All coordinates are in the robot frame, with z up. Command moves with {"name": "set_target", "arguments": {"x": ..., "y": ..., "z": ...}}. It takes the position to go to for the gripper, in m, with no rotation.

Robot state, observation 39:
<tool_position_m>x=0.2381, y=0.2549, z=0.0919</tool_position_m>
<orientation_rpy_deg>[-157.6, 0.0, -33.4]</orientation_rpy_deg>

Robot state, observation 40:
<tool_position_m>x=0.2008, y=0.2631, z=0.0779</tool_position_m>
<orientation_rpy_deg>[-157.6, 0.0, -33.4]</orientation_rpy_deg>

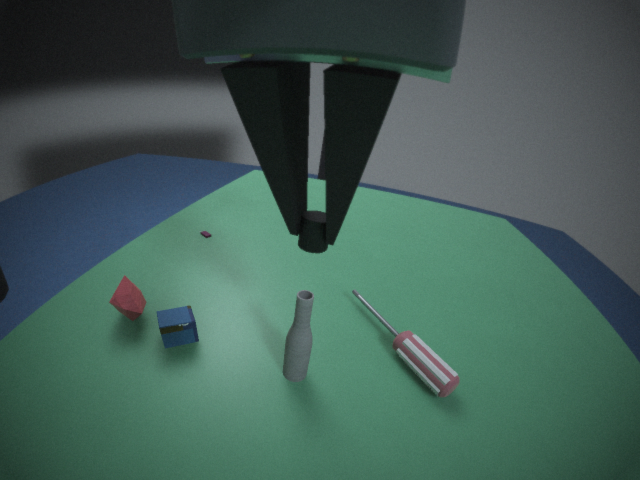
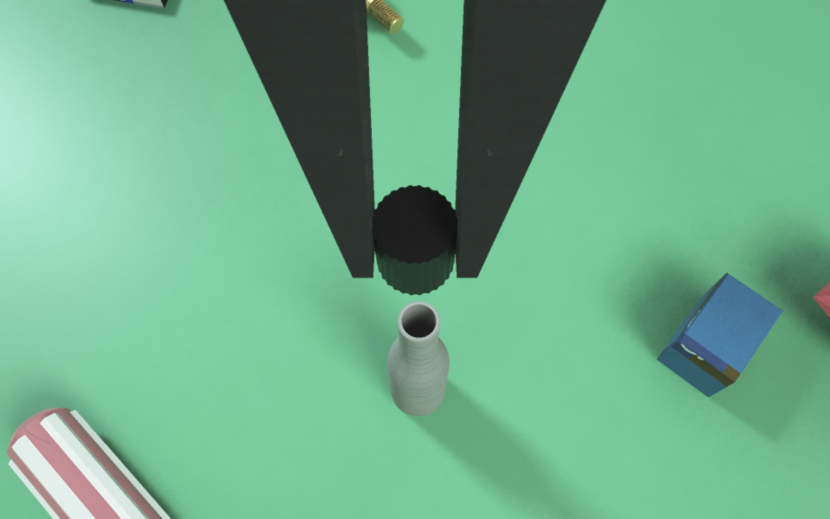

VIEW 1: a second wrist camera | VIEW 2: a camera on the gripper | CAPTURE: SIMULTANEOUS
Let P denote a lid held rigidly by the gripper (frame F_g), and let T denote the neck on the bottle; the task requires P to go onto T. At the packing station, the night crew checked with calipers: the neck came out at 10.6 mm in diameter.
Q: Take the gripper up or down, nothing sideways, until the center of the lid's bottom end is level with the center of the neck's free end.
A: {"name": "set_target", "arguments": {"x": 0.2008, "y": 0.2631, "z": 0.0427}}

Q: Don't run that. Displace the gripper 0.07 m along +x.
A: {"name": "set_target", "arguments": {"x": 0.2708, "y": 0.2631, "z": 0.0779}}

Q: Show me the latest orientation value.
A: [-157.6, 0.0, -33.4]

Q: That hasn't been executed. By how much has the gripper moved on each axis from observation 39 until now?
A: x=-0.0373, y=0.0082, z=-0.0140
